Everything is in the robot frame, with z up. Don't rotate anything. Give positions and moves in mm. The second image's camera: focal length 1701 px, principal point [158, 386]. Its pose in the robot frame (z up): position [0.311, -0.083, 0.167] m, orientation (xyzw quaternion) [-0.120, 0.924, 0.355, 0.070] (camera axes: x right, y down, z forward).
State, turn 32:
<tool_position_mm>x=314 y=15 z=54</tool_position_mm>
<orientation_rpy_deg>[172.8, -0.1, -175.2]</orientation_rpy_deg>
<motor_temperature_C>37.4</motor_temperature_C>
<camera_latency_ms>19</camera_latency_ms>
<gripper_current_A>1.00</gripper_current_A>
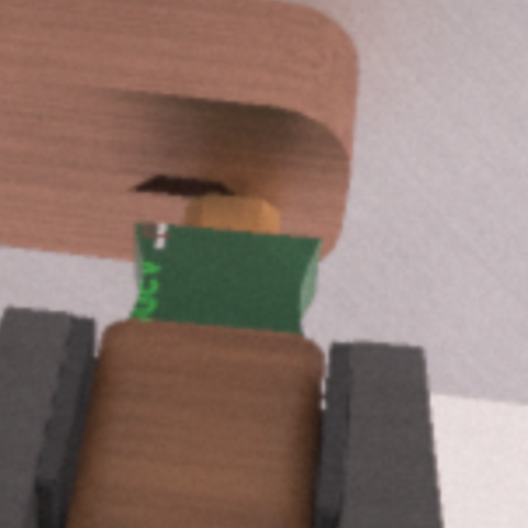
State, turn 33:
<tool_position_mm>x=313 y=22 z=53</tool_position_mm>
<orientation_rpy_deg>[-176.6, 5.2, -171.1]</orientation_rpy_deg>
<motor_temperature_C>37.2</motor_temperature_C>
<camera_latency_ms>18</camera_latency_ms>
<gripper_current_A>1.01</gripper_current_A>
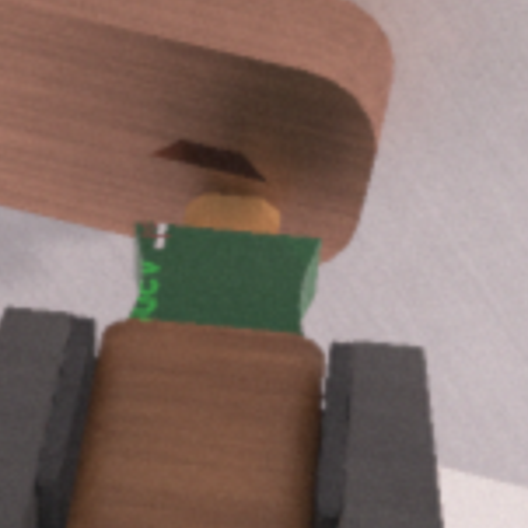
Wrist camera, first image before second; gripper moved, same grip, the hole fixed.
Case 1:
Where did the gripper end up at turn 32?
x=314 y=15 z=54
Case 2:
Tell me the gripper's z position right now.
53 mm
